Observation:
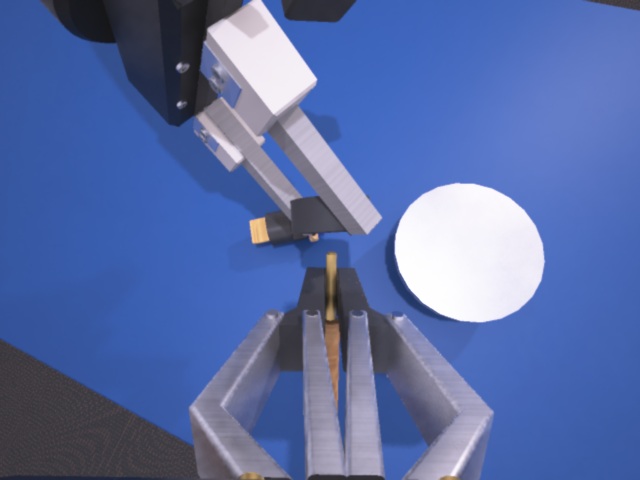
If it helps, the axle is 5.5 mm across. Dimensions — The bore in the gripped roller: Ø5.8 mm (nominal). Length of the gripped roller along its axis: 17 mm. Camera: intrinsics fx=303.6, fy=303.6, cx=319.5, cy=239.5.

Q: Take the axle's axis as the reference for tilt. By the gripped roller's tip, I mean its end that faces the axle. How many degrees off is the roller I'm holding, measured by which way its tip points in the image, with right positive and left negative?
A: 4°
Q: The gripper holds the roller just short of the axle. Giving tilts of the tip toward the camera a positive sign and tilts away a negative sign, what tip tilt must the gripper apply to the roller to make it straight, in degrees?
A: -8°
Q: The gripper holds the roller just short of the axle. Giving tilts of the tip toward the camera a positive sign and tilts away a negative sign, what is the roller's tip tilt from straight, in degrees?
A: +8°
